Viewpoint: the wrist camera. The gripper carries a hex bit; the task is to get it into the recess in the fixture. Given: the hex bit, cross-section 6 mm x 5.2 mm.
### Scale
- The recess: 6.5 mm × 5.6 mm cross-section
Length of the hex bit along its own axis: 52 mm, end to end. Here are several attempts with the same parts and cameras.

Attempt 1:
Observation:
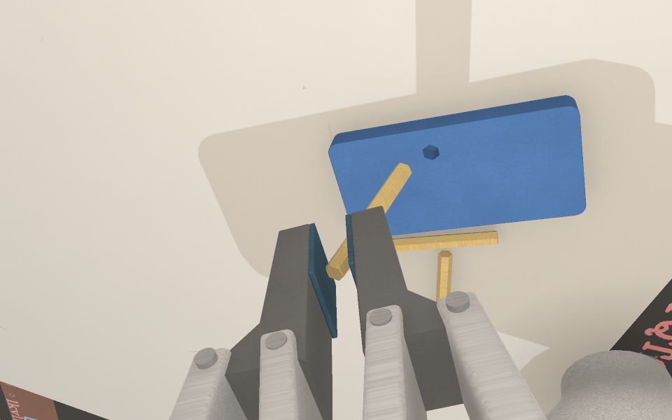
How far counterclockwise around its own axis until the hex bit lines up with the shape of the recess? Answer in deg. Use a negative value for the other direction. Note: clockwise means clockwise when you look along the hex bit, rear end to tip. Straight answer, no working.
-11
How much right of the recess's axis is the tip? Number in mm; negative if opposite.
-8.1
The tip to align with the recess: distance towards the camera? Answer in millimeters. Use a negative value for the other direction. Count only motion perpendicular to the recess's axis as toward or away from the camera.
-3.6
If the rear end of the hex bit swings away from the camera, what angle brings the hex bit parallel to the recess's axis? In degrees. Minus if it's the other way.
-6
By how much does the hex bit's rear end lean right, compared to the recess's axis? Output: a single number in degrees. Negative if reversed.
-14
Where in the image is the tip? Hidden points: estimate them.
(403, 169)
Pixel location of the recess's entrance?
(431, 152)

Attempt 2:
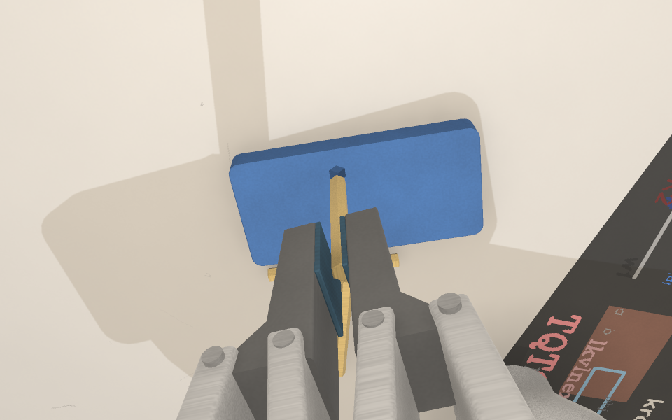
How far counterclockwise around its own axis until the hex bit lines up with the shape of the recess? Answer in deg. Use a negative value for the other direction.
0
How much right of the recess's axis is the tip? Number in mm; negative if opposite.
-0.1
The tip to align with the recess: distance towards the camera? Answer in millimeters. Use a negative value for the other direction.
0.0
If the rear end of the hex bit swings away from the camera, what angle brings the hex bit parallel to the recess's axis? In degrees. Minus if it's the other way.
0
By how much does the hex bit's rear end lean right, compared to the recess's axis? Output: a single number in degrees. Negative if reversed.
-1
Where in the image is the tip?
(337, 182)
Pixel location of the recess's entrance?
(337, 173)

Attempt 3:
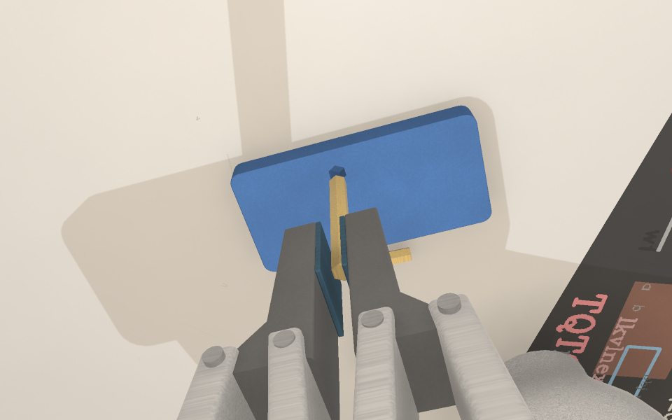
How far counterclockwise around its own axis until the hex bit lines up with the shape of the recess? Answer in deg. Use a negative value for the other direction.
0
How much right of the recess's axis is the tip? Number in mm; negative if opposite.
0.0
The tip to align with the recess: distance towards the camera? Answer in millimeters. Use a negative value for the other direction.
0.0
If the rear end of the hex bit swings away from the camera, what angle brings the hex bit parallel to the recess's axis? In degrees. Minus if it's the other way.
0
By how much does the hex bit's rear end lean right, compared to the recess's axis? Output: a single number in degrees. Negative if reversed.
0
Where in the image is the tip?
(337, 182)
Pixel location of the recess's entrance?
(337, 173)

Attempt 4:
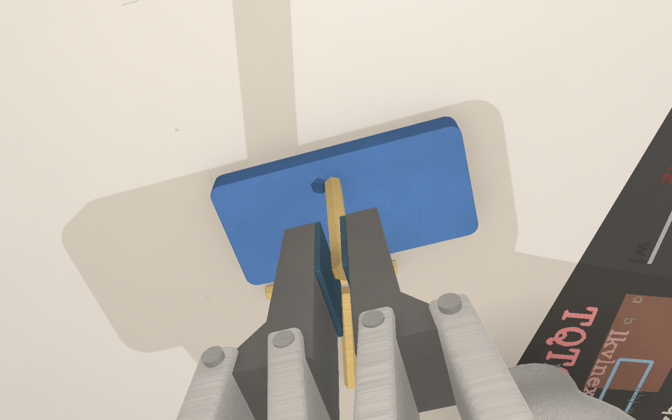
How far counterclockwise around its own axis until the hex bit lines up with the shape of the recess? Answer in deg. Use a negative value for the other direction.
0
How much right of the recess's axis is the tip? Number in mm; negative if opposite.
4.6
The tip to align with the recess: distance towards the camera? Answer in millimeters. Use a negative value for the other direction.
-1.1
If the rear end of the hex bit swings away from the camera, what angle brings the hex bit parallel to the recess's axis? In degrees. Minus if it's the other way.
1
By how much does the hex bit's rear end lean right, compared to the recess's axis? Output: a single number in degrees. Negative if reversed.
2
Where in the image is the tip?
(333, 183)
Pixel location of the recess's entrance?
(319, 186)

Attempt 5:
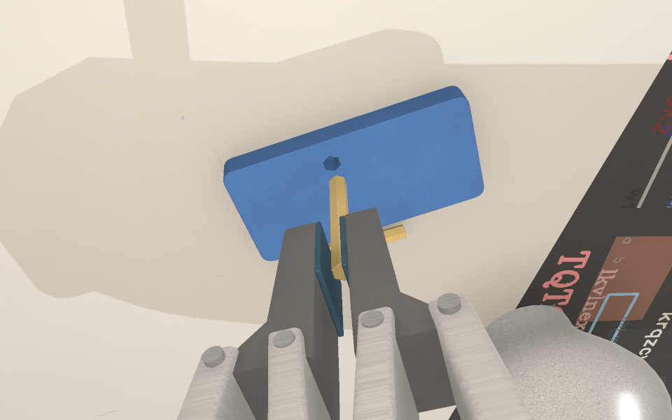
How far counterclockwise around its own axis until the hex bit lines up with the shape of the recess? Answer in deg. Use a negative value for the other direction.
2
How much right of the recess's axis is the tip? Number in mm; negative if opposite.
0.6
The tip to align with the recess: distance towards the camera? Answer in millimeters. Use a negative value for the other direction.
3.6
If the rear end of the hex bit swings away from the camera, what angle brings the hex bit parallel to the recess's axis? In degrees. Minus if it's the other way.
8
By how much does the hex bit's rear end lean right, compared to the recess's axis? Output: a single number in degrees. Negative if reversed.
-5
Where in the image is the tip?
(337, 182)
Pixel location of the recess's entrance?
(331, 163)

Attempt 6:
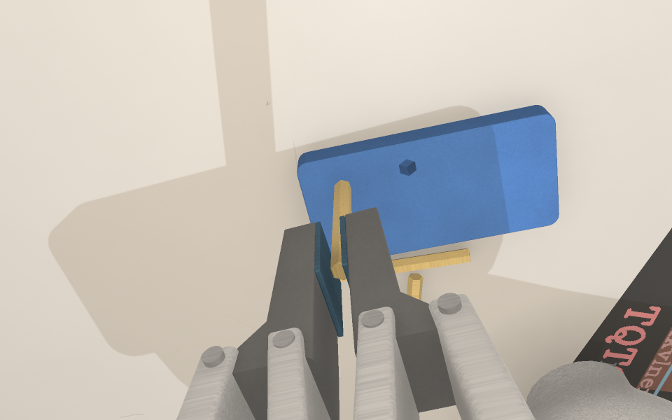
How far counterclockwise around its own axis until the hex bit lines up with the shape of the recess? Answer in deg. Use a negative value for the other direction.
-3
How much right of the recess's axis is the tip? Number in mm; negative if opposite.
-22.9
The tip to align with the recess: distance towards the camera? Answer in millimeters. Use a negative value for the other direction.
2.0
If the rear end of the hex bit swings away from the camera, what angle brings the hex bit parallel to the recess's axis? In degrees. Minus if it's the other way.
2
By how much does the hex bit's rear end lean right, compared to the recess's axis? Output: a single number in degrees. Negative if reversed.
-1
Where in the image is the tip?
(342, 186)
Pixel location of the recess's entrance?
(407, 167)
